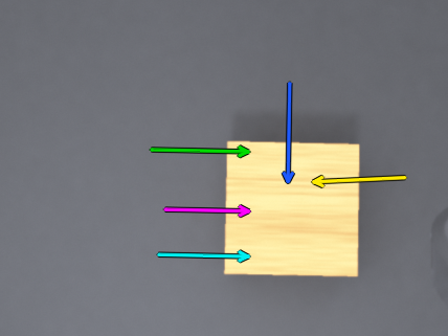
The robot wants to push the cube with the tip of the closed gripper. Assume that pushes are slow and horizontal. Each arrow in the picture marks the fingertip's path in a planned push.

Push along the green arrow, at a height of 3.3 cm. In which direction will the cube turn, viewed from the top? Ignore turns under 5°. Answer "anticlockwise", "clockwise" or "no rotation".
clockwise

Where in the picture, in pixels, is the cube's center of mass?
(289, 211)

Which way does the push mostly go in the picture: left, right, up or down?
right
